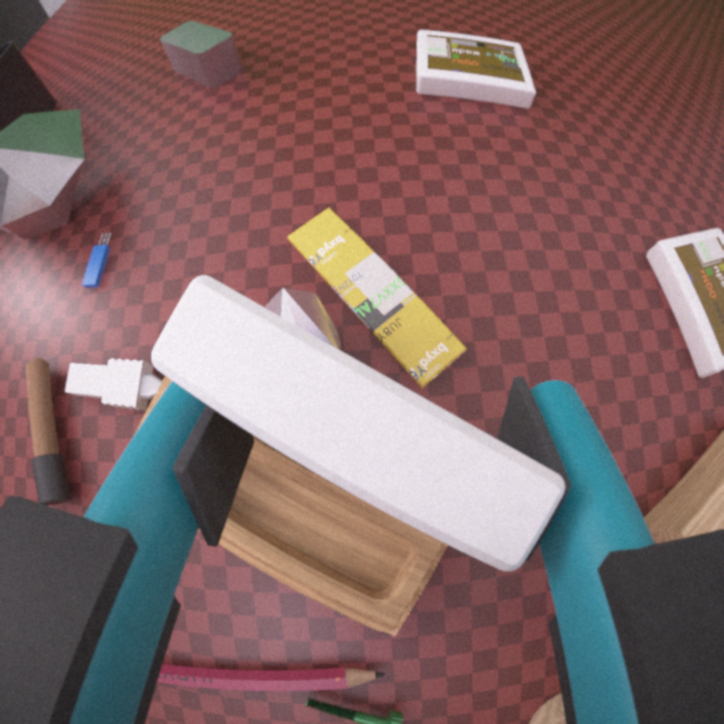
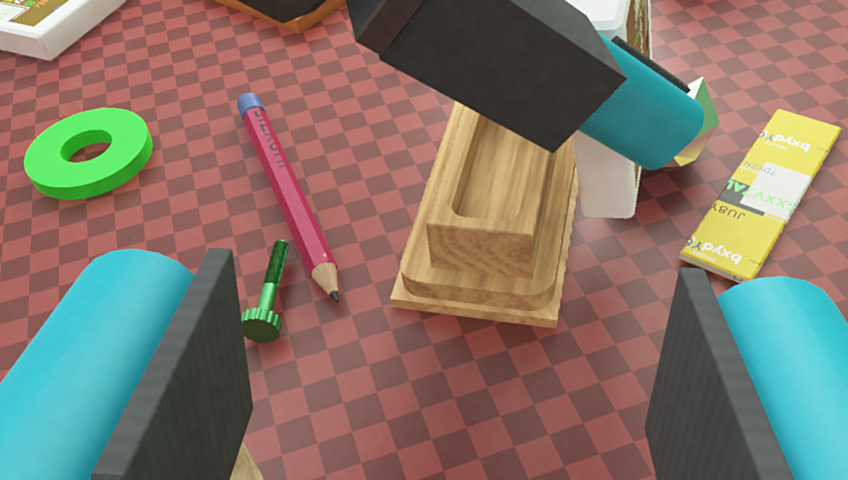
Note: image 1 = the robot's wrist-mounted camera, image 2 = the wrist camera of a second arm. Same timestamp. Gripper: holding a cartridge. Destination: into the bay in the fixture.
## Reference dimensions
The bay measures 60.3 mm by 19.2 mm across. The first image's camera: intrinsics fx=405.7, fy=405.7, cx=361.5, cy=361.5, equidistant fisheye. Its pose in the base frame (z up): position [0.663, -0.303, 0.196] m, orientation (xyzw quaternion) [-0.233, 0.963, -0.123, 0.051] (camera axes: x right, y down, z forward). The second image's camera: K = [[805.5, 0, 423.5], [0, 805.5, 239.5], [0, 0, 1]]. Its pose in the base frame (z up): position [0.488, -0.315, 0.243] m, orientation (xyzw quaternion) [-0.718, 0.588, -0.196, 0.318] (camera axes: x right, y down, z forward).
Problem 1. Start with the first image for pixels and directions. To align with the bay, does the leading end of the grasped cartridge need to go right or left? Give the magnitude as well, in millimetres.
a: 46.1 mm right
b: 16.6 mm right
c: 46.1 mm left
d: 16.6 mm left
d
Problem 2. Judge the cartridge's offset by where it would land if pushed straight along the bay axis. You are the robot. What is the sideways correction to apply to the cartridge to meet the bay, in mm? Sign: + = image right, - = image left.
-16.6 mm
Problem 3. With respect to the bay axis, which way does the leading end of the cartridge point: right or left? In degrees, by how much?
0°
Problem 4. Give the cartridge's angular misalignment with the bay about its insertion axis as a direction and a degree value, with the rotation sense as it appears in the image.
clockwise 3 deg
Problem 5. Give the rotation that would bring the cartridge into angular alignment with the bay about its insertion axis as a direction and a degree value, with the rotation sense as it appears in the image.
anticlockwise 3 deg
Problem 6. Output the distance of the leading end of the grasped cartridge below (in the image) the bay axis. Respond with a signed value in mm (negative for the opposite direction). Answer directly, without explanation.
-30.8
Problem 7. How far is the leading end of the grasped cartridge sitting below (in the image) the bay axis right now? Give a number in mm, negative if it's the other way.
-30.8
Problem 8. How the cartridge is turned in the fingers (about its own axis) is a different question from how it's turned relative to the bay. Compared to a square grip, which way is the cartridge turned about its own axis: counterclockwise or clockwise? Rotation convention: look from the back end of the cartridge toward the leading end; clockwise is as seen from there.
clockwise
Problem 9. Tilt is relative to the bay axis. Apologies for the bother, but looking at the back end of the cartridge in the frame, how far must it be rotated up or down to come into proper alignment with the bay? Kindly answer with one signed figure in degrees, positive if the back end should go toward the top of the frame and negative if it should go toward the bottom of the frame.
+9°
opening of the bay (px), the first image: (304, 527)
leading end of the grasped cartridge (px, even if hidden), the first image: (365, 415)
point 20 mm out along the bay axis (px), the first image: (289, 539)
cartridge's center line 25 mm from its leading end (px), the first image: (362, 418)
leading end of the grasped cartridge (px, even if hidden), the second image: (619, 149)
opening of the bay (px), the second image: (500, 146)
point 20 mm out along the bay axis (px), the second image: (498, 91)
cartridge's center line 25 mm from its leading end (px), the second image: (614, 81)
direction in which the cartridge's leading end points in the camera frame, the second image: [0.23, 0.64, 0.73]
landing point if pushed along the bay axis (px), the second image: (618, 156)
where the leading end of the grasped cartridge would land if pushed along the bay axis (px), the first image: (365, 417)
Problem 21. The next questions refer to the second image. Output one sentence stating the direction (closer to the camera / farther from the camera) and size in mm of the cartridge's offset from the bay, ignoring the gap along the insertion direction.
The cartridge is 3.9 mm closer to the camera.
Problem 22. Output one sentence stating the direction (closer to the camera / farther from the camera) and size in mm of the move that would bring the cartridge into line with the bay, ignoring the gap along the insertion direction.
Move it 3.9 mm farther from the camera.
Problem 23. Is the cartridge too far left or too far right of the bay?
right
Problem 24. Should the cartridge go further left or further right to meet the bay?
left
